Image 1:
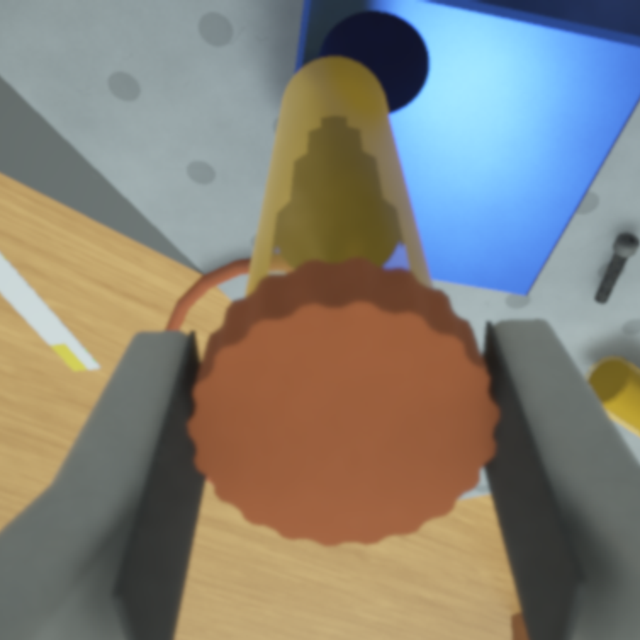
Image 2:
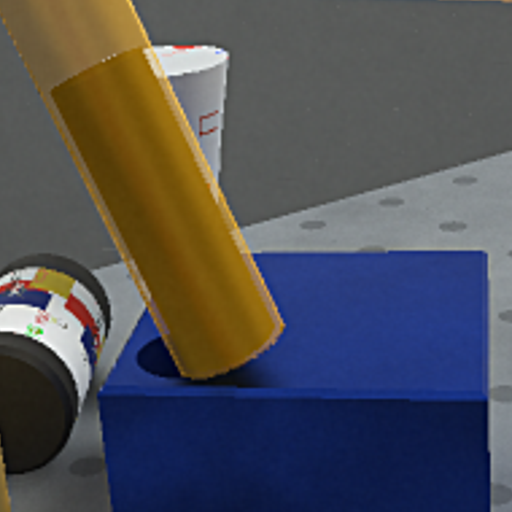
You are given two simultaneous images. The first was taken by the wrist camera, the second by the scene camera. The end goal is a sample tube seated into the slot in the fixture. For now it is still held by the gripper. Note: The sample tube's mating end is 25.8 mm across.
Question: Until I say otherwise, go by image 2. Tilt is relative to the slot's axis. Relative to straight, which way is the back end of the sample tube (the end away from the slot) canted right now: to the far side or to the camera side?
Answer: Far side
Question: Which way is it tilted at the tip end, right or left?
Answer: right
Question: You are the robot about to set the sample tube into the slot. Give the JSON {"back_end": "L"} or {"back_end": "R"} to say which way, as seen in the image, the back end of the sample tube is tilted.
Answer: {"back_end": "L"}
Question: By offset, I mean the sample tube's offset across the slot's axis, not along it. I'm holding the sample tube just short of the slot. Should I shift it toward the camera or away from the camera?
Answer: I should shift it away from the camera.
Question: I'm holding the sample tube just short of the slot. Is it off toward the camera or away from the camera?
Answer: It's off toward the camera.
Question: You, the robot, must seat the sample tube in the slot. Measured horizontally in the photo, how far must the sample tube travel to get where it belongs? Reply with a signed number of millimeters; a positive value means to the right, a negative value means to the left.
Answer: -9 mm
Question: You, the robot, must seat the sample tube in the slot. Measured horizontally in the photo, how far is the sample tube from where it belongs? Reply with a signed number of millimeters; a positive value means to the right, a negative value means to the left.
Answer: +9 mm
